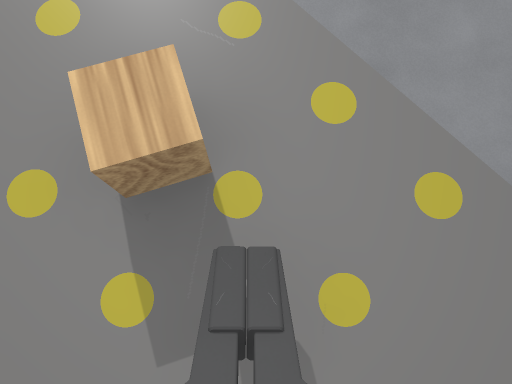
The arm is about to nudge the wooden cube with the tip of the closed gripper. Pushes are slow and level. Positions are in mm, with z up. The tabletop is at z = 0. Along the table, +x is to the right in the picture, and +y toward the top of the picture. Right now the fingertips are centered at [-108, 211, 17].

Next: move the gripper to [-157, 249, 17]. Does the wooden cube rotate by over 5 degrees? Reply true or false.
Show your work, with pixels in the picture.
The push goes from [246, 261] to [108, 153].
In the picture, it goes mostly left.
The center of mass is at [147, 127].
The push's line passes below the center of mass.
Pushing left, below the center of mass, turns it clockwise.
Answer: true
